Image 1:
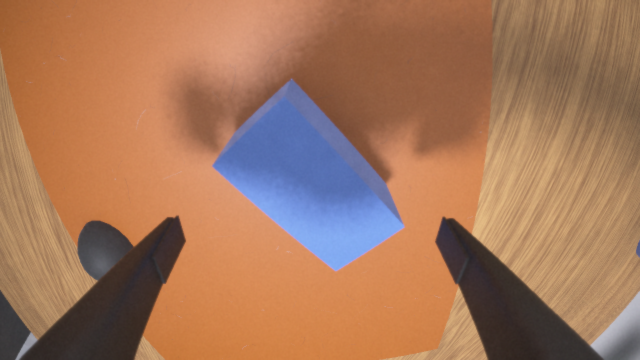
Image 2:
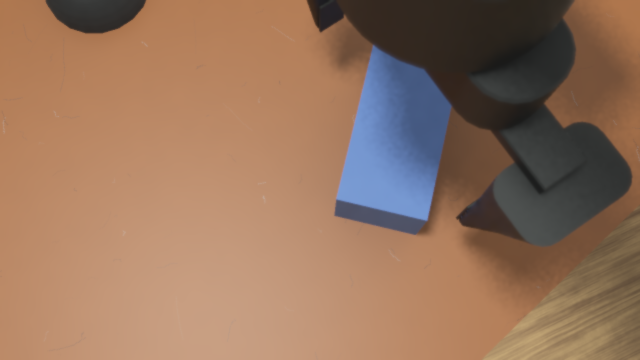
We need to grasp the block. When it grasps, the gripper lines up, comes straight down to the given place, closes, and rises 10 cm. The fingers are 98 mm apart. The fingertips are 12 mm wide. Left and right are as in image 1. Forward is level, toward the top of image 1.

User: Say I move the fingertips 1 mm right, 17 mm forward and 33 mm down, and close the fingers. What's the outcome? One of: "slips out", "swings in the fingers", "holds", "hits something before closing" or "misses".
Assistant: holds

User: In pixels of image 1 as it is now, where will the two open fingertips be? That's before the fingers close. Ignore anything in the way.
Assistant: (203, 152) and (422, 153)

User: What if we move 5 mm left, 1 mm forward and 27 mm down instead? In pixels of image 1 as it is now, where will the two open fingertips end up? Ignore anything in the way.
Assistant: (192, 189) and (407, 191)

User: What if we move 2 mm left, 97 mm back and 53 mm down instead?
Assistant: (241, 289) and (378, 289)

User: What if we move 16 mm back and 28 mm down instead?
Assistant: (210, 219) and (411, 219)
